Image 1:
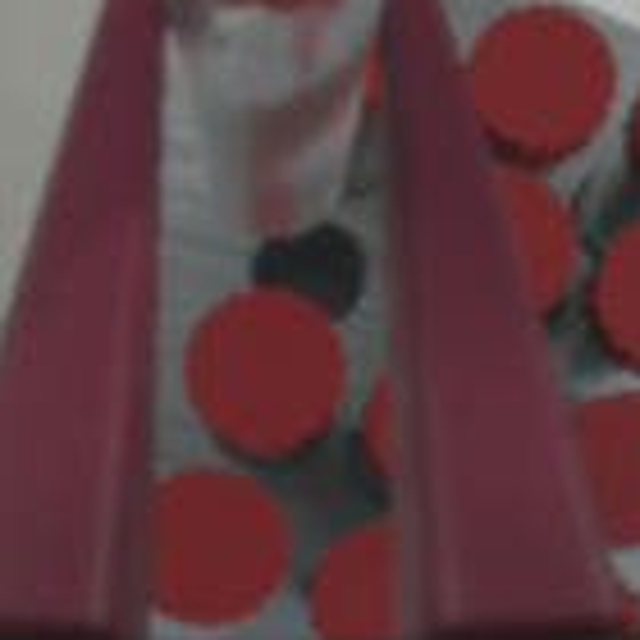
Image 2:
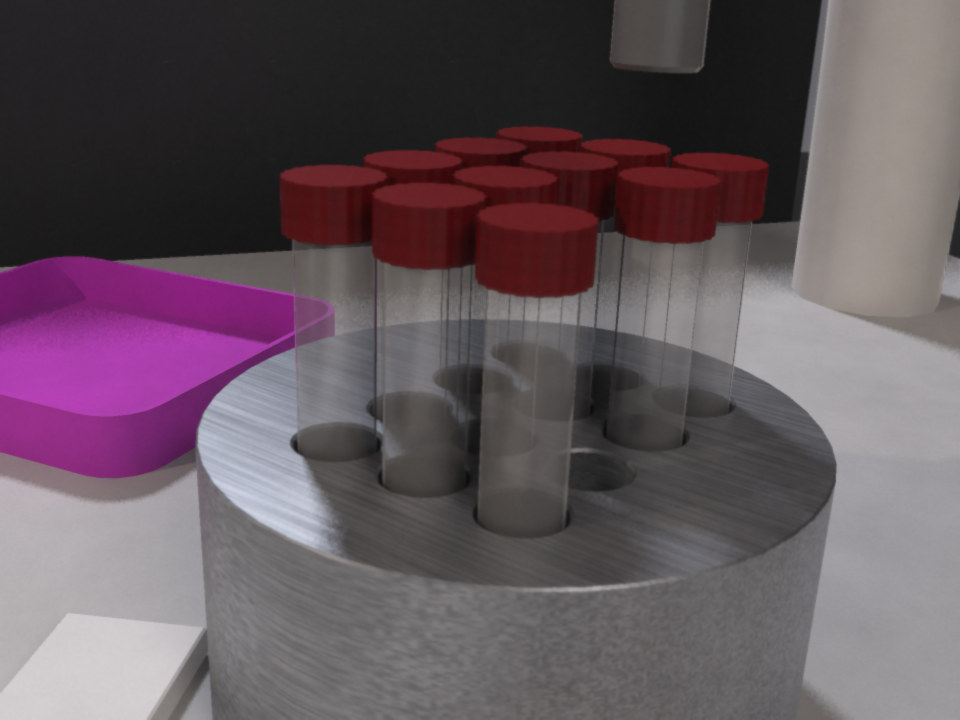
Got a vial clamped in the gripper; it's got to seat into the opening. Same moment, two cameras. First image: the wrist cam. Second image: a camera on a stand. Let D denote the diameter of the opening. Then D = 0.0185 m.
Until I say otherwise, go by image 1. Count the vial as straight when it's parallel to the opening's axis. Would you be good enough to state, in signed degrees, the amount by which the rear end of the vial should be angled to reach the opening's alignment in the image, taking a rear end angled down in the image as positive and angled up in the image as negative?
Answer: -2°

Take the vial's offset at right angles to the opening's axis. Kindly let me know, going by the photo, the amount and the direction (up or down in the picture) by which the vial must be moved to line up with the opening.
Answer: Up, 3 mm

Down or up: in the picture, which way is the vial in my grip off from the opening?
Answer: down

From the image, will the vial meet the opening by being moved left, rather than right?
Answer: No

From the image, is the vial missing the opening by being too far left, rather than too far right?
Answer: Yes
